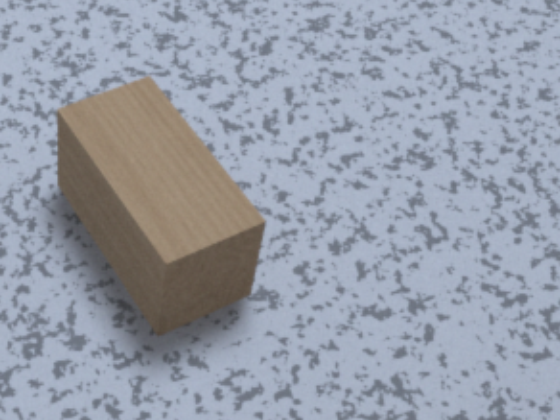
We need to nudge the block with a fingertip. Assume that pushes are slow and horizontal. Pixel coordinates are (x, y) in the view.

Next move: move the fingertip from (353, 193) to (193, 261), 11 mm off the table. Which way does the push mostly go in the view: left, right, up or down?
left

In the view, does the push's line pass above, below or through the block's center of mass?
Below it

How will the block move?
It slides, and turns clockwise by about 35° (seen from above).
